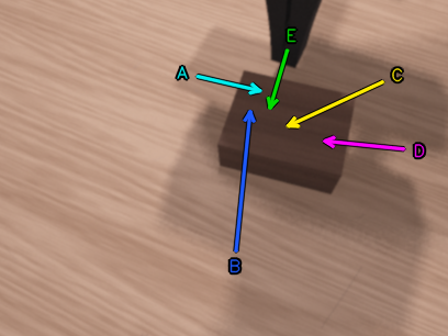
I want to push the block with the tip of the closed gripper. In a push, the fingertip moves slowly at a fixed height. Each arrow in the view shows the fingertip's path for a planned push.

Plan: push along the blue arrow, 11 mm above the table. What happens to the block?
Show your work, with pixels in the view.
The push goes from [236, 250] to [250, 111].
In the view, it goes mostly up.
The center of mass is at [286, 131].
The push's line passes left of the center of mass.
Pushing up, left of the center of mass, turns it clockwise.
Answer: It slides, and turns clockwise by about 50° (seen from above).
